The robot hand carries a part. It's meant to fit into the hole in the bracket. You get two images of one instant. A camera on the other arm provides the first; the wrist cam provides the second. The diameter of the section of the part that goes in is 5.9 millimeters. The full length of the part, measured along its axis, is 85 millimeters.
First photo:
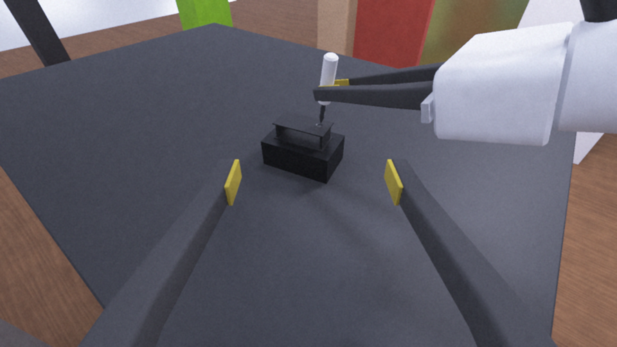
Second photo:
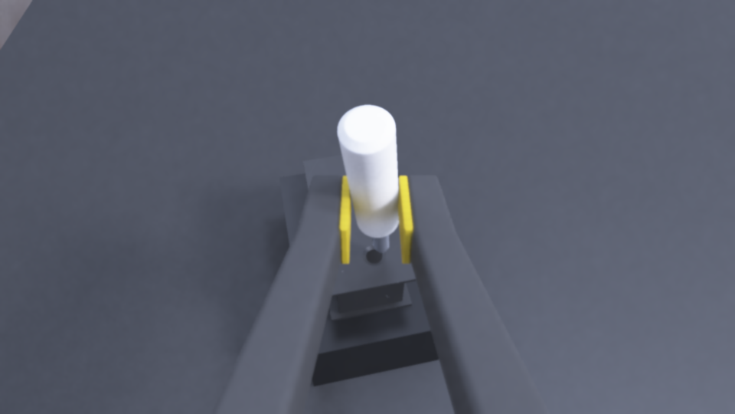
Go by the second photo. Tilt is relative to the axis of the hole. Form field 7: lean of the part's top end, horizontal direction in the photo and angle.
Left, 4°
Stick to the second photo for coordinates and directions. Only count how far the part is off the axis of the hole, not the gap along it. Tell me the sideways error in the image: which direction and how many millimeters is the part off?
Right, 3.1 mm
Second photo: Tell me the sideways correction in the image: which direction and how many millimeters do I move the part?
Left, 3.1 mm
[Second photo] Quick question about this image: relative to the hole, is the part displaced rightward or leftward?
It's displaced rightward.
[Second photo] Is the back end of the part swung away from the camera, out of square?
No
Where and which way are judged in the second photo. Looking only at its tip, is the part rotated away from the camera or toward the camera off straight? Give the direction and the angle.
Away from the camera, 10°
